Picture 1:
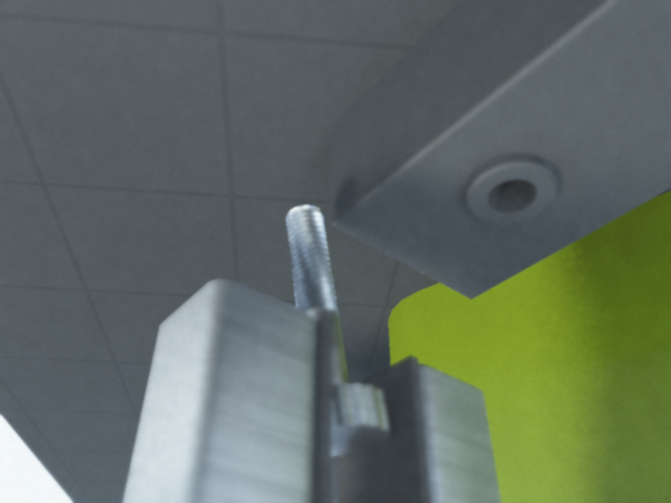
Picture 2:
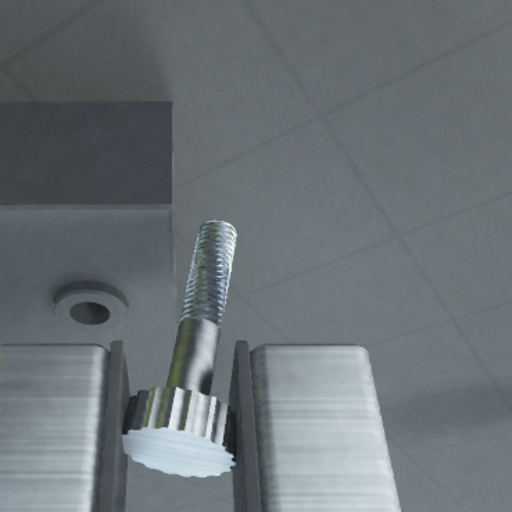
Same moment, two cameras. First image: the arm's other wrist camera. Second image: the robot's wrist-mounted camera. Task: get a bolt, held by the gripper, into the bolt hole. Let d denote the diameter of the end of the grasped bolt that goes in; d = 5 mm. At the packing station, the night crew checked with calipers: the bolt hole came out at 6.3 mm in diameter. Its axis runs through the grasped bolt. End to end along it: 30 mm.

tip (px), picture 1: [304, 215]
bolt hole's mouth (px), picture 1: [512, 196]
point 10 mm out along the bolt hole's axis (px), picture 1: [526, 257]
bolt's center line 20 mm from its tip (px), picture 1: [323, 354]
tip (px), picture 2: [217, 231]
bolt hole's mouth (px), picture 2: [89, 313]
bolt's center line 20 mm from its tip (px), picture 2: [192, 365]
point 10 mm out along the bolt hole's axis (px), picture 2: [83, 371]
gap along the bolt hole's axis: 0.5 mm
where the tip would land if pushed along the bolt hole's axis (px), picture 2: [217, 228]
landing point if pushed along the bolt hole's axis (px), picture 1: [304, 212]
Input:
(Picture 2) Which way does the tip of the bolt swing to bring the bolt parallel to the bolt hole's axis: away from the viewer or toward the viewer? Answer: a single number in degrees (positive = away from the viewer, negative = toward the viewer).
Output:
1
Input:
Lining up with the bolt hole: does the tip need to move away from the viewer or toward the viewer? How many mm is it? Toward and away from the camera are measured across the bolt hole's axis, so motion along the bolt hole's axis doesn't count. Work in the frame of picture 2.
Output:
away, 20.8 mm
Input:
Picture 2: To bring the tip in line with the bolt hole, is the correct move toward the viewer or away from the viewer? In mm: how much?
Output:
away, 20.8 mm
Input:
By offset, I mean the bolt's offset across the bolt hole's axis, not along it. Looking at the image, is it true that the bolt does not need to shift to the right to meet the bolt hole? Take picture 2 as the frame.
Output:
Yes
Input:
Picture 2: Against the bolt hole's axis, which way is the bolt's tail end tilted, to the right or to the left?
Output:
left
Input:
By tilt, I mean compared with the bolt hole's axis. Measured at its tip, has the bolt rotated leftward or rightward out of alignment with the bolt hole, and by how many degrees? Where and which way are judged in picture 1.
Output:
Leftward, 7°
